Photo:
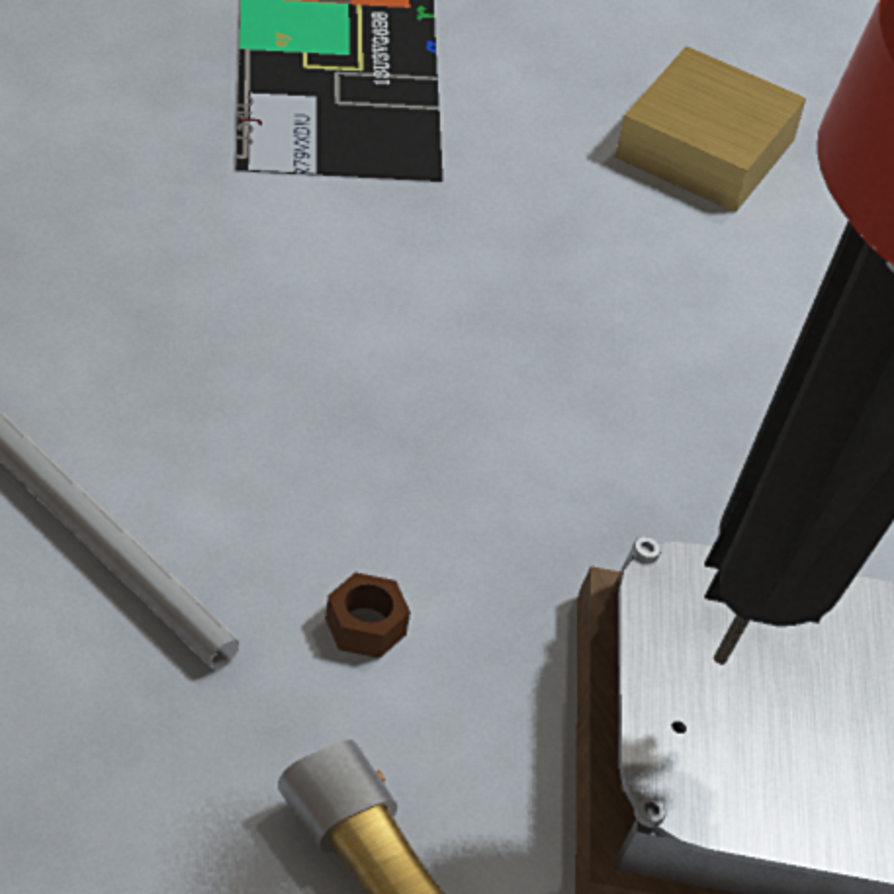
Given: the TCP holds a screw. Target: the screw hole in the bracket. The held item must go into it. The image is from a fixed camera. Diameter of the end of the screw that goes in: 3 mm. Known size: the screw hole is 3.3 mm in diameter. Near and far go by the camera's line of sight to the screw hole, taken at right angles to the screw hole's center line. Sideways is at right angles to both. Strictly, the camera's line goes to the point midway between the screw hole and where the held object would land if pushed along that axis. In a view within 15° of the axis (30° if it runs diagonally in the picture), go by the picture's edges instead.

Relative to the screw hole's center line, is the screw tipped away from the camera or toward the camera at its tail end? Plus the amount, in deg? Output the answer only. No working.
0 deg

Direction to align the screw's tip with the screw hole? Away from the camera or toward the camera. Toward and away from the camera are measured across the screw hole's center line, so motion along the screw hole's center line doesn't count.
Toward

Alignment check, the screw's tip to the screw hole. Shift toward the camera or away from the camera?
Toward
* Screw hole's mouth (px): (679, 727)
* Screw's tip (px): (720, 659)
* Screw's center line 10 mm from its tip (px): (736, 629)
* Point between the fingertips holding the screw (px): (760, 593)
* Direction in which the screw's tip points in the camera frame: [-0.19, 0.65, 0.73]
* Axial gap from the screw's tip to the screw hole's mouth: 21 mm
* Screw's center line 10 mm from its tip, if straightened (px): (736, 629)
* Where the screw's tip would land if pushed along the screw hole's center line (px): (687, 718)
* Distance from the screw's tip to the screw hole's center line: 3 mm
